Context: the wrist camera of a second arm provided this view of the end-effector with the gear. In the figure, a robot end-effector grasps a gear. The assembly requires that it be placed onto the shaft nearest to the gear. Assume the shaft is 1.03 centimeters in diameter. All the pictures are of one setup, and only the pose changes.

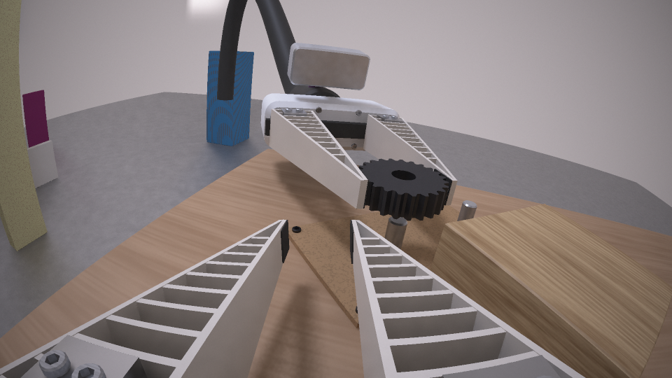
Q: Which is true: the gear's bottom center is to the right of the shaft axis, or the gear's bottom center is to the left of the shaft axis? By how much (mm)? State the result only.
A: Left, 1.9 mm
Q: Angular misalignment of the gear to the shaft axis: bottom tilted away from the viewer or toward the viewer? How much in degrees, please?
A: Away, 3°
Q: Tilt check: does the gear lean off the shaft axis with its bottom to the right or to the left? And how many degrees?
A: Right, 2°
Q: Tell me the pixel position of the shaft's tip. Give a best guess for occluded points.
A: (398, 219)
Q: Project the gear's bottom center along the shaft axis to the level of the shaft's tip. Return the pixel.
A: (394, 219)

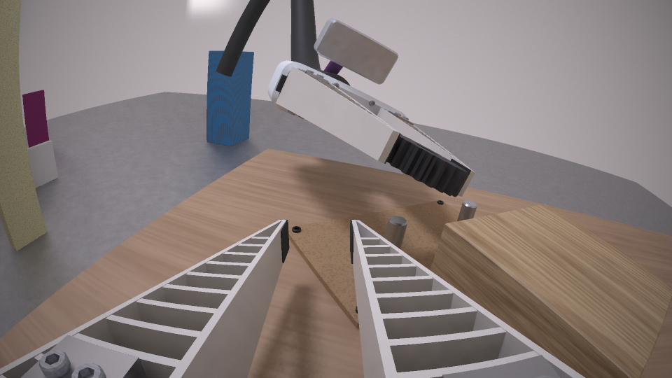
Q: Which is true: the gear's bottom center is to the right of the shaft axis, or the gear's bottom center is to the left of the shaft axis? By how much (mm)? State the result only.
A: Right, 3.0 mm
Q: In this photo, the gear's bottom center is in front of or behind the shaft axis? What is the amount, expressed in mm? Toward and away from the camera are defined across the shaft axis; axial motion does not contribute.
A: In front, 4.7 mm
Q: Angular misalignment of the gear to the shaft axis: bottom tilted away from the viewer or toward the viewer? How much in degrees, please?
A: Toward, 11°
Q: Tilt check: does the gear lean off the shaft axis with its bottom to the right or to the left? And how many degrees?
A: Left, 16°
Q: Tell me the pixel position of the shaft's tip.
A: (398, 219)
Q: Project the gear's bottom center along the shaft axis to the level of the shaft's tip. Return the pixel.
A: (403, 225)

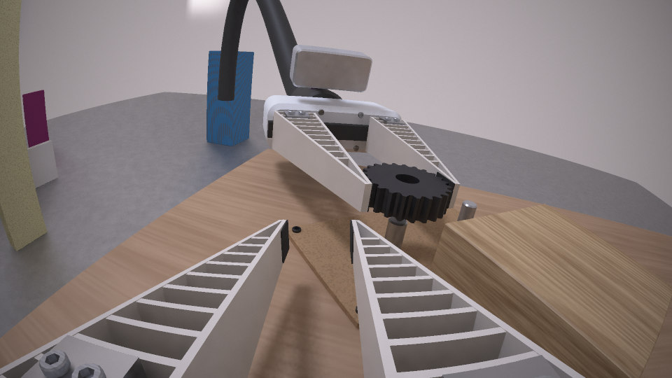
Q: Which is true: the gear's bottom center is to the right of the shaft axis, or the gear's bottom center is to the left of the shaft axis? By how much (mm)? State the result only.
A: 0.0 mm
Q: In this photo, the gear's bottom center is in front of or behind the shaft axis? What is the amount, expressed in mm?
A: 0.0 mm
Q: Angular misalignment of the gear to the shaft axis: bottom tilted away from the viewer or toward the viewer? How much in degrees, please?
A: 0°
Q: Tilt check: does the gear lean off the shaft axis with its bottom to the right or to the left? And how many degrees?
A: 0°
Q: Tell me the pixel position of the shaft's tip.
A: (398, 219)
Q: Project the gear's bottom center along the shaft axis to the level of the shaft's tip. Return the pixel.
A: (398, 219)

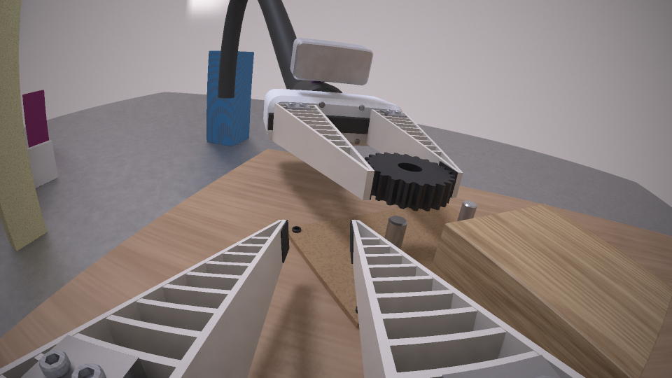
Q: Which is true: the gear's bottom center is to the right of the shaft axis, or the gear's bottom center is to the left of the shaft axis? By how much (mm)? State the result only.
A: 0.0 mm
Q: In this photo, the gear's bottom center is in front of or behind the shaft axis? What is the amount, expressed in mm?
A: 0.0 mm
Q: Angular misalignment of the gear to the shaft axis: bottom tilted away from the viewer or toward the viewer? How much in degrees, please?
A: 0°
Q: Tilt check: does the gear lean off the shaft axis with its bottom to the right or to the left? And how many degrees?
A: 0°
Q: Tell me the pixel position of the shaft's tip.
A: (398, 219)
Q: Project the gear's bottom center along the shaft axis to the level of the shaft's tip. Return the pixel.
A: (398, 219)

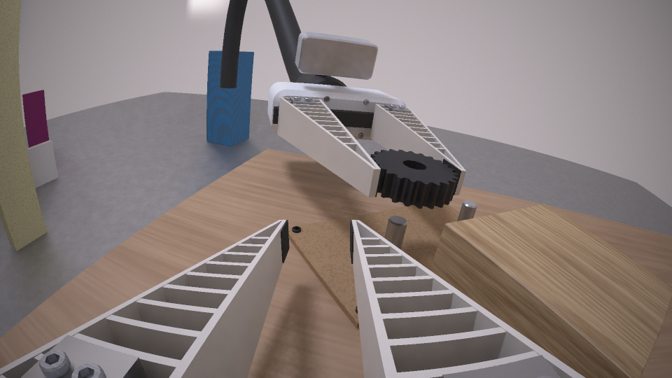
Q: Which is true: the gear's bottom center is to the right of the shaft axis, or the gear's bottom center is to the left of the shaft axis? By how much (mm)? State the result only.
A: Right, 1.9 mm
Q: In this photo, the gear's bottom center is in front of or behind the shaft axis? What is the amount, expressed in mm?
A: Behind, 4.2 mm
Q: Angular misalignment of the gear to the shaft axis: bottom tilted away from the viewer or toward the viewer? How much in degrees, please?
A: Away, 2°
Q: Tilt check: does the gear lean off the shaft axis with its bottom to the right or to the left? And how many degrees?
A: Left, 1°
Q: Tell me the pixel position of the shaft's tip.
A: (398, 219)
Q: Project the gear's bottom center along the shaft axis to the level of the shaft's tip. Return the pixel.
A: (402, 216)
